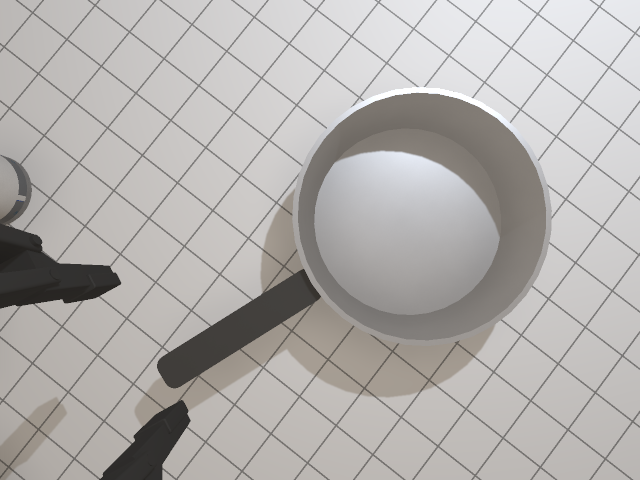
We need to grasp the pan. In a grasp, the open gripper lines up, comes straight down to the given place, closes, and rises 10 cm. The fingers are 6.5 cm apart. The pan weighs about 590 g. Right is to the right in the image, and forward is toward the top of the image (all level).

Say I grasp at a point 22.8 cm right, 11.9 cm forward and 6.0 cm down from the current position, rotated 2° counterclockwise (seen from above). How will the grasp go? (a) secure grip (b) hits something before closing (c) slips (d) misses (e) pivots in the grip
c
